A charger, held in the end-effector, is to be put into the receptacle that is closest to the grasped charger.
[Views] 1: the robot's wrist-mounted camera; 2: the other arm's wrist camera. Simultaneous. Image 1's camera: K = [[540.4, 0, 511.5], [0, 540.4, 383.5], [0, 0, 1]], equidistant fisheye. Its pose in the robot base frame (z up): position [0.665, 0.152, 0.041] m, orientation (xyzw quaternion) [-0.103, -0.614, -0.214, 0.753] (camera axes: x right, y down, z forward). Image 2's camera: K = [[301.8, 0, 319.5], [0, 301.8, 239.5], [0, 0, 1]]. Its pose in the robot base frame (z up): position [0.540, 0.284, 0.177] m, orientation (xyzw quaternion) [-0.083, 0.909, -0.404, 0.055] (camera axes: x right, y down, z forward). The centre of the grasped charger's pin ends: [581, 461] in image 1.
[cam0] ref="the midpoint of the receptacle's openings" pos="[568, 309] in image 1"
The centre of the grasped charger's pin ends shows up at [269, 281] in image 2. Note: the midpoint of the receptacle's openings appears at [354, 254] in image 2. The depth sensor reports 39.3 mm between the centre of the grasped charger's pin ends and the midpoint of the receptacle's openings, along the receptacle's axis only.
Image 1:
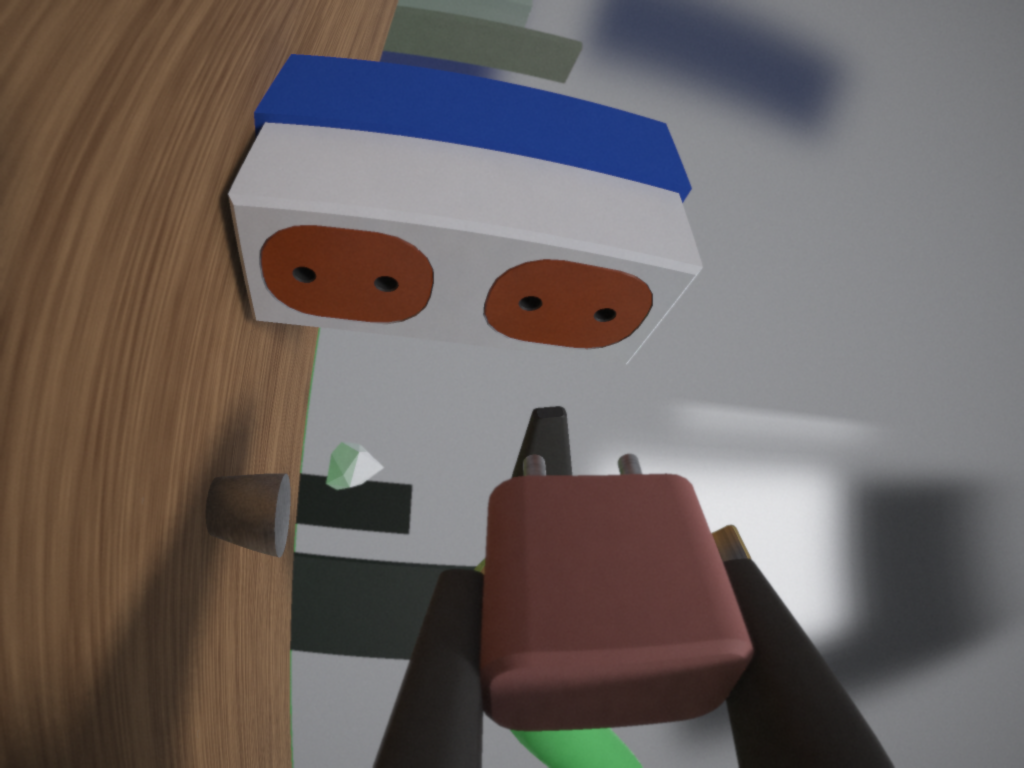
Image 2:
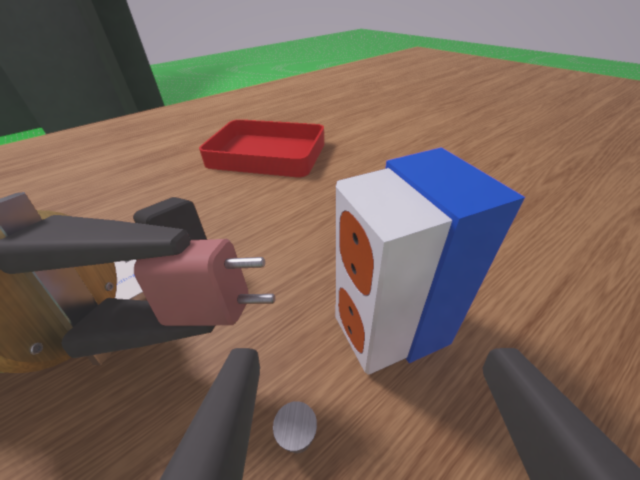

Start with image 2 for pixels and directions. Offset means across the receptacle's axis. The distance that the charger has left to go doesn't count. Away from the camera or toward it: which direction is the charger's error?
Away from the camera.

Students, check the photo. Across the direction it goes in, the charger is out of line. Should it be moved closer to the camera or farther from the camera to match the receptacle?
Closer

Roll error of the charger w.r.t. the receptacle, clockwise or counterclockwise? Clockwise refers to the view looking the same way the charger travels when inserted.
Counterclockwise

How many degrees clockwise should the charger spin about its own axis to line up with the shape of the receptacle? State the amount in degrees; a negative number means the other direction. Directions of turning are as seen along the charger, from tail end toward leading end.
14

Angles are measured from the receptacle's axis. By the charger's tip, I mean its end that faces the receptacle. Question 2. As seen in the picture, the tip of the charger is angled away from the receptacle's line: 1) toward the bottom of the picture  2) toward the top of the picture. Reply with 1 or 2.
1

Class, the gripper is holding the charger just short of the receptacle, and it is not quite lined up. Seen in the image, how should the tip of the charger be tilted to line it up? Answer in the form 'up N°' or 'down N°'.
up 15°

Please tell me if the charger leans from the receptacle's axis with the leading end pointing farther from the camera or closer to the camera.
Closer

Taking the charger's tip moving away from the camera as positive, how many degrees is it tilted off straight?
-26°
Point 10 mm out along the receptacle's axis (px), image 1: [572, 343]
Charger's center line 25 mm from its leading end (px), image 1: [596, 553]
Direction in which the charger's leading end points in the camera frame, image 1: [0.00, -0.50, 0.87]
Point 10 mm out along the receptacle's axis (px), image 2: [334, 261]
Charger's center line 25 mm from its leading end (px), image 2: [215, 282]
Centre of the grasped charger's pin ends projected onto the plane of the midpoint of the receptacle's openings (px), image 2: [353, 253]
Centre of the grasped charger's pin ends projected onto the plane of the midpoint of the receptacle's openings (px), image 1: [567, 305]

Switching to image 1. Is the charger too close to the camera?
Yes.

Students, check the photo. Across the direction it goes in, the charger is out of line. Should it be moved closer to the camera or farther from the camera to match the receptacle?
Farther
